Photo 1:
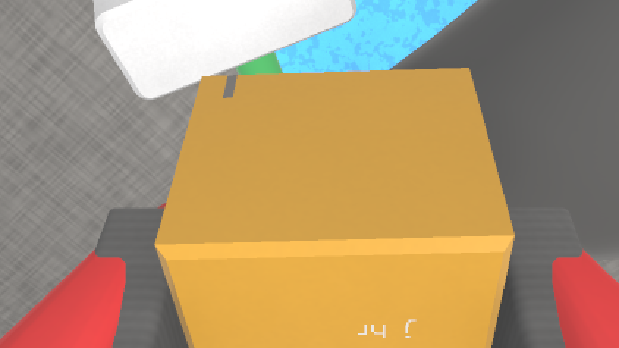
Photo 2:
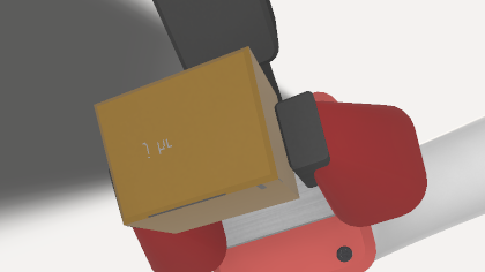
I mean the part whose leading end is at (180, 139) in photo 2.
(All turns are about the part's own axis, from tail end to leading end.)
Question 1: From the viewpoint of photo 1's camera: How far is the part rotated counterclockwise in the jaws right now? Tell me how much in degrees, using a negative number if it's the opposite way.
2
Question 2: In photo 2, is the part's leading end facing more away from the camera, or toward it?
Toward
